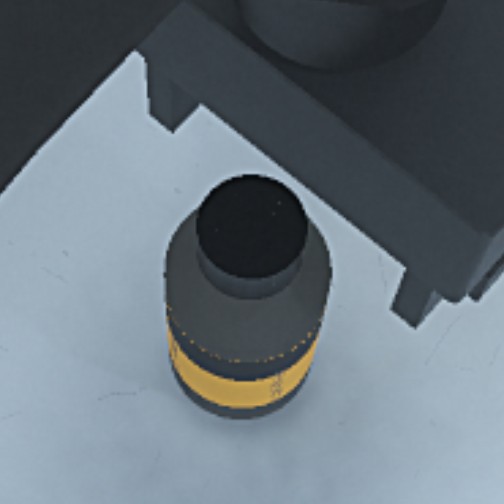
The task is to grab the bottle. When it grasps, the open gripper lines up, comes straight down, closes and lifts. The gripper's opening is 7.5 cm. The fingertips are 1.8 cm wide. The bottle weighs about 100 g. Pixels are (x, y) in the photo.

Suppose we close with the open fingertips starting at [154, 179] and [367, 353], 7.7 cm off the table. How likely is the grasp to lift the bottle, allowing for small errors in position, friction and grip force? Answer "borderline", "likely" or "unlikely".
likely
